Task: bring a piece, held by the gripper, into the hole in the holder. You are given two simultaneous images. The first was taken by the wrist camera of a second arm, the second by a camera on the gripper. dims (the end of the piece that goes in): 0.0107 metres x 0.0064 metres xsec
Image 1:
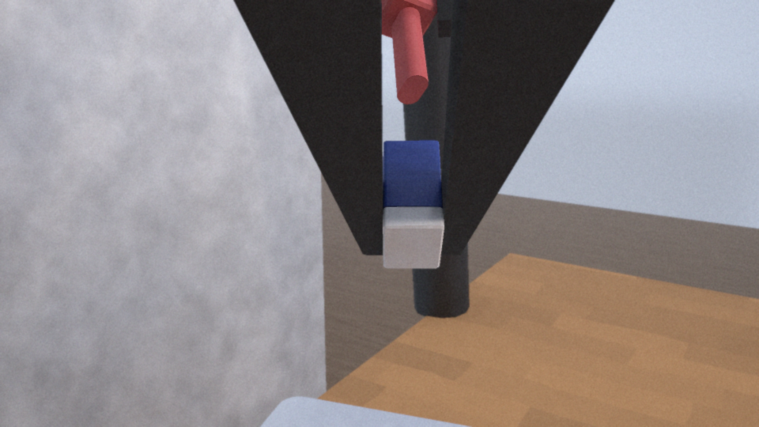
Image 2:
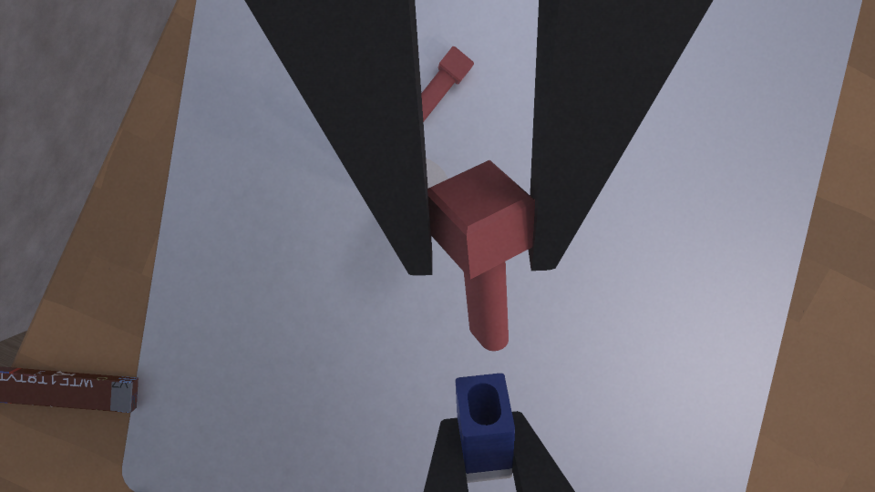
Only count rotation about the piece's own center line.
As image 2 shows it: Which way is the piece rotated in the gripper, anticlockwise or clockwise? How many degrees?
anticlockwise, 30 degrees
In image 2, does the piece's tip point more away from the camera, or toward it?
away
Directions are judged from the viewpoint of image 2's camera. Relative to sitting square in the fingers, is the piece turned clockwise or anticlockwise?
anticlockwise
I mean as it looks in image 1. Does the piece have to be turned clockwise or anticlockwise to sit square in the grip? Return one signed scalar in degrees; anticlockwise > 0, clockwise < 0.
30
